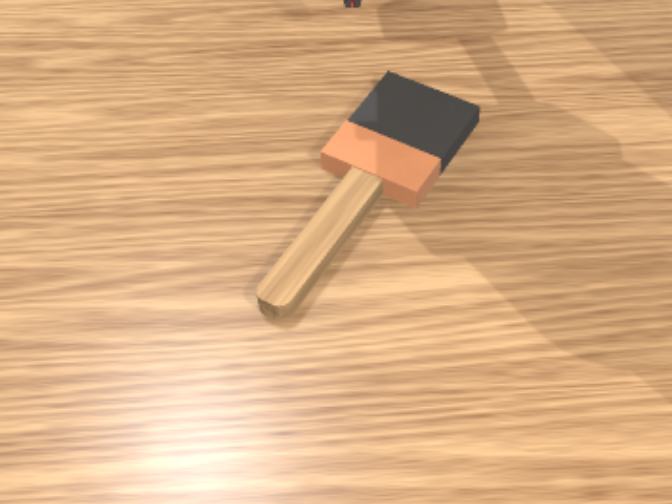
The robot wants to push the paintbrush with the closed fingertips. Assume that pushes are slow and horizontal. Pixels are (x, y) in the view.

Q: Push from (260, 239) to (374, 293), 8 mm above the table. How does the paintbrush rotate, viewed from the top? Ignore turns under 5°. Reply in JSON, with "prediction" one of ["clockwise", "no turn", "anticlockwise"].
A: {"prediction": "anticlockwise"}

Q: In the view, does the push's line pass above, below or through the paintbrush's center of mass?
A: Below it

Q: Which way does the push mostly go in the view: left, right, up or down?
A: right
